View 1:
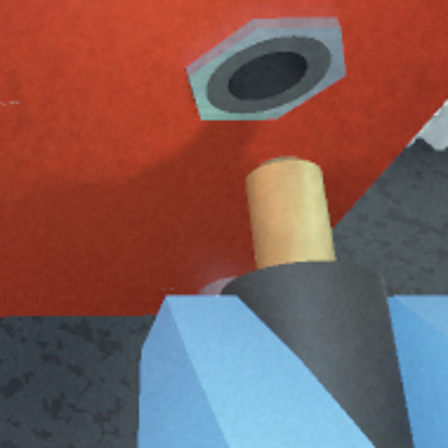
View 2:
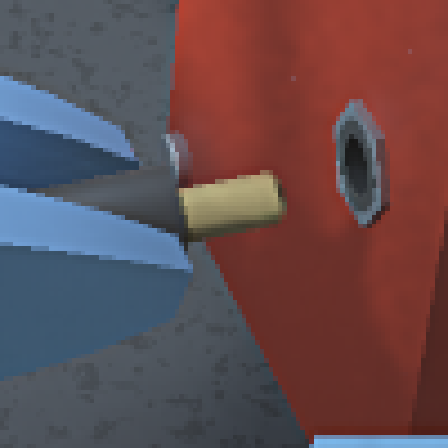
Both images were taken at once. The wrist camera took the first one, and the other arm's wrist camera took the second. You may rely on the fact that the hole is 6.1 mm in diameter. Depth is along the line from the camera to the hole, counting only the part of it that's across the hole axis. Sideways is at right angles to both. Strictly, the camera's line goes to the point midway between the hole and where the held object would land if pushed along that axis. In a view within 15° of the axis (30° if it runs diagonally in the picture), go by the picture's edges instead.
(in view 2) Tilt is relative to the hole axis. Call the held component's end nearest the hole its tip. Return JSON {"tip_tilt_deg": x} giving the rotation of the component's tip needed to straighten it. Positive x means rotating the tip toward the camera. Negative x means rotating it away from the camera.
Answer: {"tip_tilt_deg": -9.5}
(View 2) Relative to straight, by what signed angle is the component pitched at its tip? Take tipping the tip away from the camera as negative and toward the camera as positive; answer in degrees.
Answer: +9.5°
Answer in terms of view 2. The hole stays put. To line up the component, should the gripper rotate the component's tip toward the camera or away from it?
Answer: Rotate the tip 9.5° away from the camera.
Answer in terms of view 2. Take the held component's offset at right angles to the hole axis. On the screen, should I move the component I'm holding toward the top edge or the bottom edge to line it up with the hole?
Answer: top
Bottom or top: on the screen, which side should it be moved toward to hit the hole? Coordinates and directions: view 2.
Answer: top
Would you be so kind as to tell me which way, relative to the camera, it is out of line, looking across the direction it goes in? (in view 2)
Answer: Away from the camera
